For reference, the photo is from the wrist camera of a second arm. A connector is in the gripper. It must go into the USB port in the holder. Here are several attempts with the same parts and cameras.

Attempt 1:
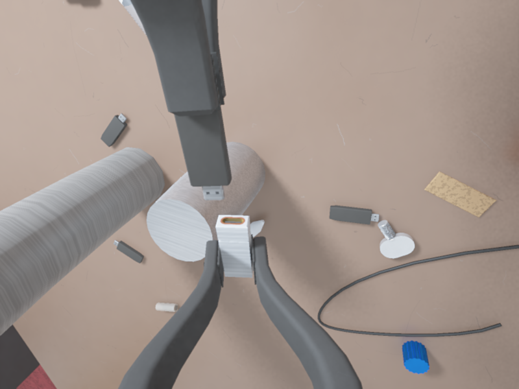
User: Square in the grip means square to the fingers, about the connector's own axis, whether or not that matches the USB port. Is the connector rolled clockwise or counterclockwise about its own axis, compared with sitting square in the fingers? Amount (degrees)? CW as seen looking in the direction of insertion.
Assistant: 0 deg
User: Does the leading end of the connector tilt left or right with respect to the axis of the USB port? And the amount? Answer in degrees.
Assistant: 1 deg right
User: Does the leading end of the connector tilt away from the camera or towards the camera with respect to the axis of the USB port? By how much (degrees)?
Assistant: 8 deg towards
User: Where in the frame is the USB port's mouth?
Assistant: (232, 220)
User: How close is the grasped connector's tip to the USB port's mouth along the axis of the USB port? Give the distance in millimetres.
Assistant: 12.1 mm

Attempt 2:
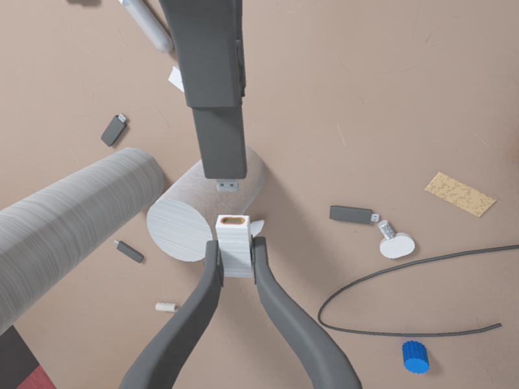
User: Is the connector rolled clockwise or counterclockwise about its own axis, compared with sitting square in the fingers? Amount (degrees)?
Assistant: 0 deg
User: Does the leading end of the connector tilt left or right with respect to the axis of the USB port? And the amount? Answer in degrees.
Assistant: 0 deg
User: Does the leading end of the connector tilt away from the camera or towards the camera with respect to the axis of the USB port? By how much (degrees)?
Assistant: 0 deg
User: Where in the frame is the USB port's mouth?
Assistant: (232, 220)
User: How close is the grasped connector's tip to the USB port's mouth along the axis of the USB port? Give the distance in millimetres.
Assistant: 16.1 mm

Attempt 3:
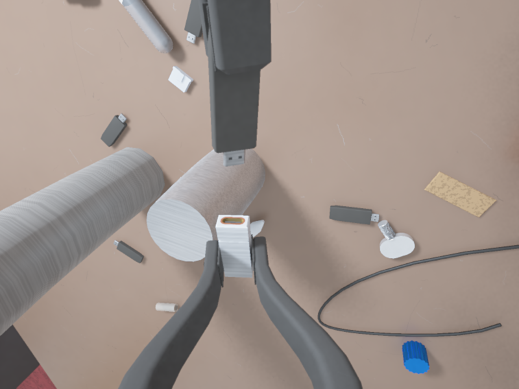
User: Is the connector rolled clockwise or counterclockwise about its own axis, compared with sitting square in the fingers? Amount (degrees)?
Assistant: 0 deg
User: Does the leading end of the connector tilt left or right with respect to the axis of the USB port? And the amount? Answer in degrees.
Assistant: 6 deg left
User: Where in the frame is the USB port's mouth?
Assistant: (232, 220)
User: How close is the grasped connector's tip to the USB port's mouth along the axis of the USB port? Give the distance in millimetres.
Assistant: 25.6 mm

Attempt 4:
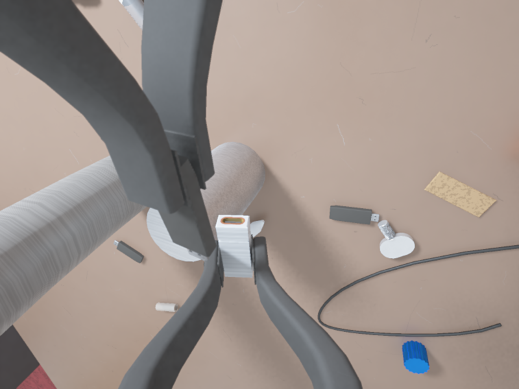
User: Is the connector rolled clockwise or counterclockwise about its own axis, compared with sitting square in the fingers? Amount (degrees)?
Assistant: 0 deg
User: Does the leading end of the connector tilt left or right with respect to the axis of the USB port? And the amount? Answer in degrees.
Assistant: 3 deg right
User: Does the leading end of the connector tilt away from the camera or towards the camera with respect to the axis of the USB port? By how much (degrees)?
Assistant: 9 deg away
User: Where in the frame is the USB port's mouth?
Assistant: (232, 220)
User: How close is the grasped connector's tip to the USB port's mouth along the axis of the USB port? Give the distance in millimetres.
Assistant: 2.4 mm

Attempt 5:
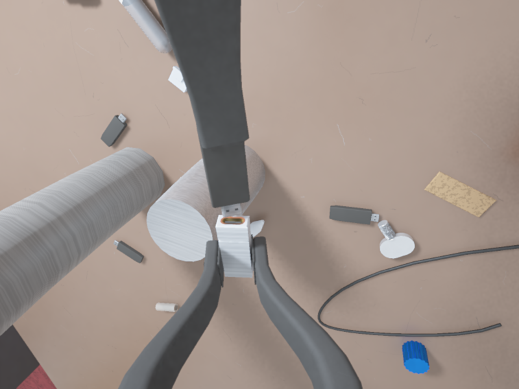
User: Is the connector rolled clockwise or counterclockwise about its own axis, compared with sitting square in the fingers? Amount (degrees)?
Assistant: 0 deg
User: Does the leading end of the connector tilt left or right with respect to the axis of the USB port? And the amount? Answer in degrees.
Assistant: 0 deg
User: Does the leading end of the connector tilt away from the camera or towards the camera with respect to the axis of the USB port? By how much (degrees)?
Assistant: 2 deg towards
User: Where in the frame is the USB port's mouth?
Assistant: (232, 220)
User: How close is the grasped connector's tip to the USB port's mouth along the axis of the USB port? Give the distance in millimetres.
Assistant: 2.3 mm

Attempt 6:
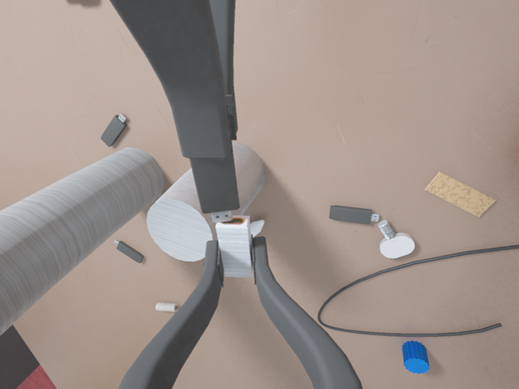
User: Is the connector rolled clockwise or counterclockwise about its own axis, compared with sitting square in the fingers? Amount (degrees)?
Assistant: 13 deg counterclockwise
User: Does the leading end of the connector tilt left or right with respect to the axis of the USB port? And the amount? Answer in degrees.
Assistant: 0 deg
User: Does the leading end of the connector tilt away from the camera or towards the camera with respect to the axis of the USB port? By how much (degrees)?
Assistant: 0 deg
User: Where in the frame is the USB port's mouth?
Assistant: (232, 220)
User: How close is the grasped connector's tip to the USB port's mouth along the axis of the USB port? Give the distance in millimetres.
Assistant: 0.2 mm
